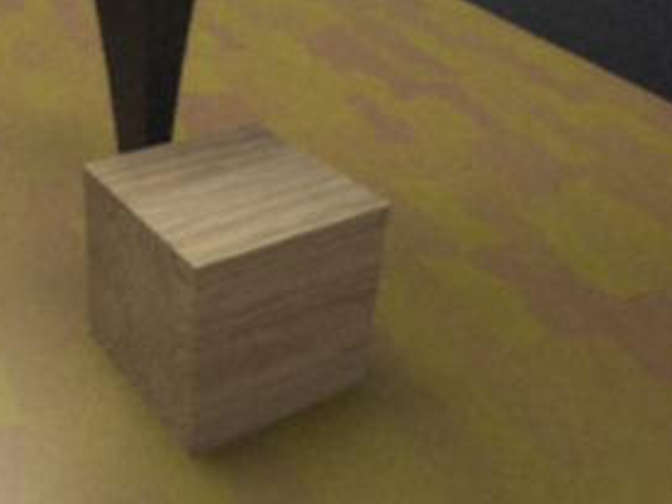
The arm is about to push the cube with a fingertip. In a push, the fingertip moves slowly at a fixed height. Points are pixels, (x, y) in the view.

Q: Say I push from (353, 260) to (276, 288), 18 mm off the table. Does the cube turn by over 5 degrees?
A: No
